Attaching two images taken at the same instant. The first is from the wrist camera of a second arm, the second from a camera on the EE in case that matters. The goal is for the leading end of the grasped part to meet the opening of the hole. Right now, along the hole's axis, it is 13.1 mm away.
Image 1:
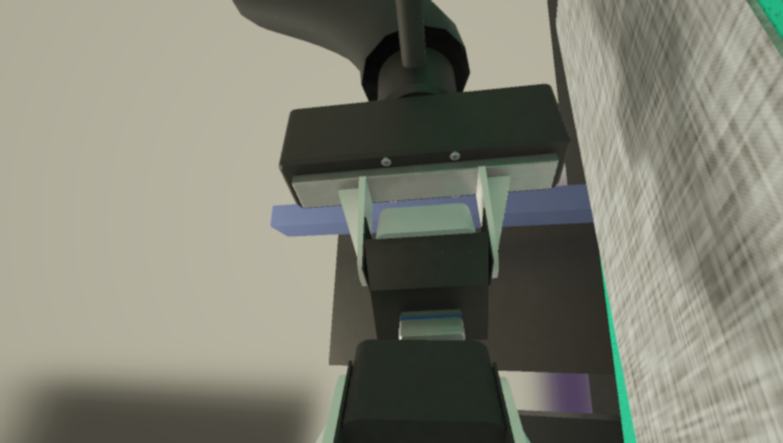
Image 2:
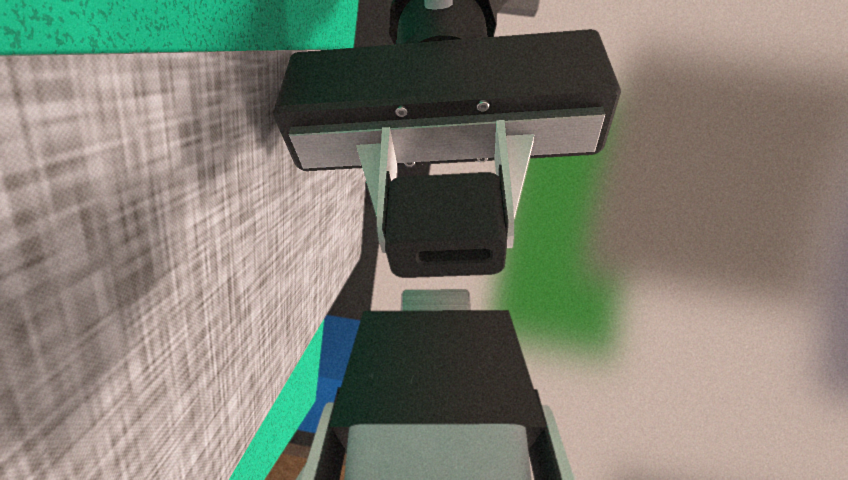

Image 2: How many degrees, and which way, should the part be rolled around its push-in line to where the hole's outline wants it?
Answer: 3.7° counterclockwise.
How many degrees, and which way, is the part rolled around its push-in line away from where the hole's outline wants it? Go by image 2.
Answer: 3.7° clockwise.
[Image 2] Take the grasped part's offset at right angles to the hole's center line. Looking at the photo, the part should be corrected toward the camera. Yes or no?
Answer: Yes
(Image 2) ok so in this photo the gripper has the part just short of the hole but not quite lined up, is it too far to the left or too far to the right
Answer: too far to the left
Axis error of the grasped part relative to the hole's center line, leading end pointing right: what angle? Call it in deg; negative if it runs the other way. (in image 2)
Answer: -0.3
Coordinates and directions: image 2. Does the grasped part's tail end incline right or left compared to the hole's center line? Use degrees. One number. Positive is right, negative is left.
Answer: 0.3
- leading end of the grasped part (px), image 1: [432, 340]
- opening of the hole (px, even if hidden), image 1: [412, 363]
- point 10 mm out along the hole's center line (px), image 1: [412, 342]
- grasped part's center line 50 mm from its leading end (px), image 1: [427, 264]
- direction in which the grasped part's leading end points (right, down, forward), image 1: [-0.04, 0.44, -0.89]
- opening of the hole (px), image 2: [454, 257]
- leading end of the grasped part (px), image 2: [435, 292]
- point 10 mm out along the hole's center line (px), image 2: [454, 281]
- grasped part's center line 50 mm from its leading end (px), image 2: [437, 451]
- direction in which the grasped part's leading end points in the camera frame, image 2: [0.01, -0.80, 0.59]
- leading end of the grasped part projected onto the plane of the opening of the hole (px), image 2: [435, 260]
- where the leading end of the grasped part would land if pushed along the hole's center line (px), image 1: [433, 367]
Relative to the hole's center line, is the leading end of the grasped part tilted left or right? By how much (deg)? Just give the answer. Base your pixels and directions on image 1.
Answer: right, 0.3°
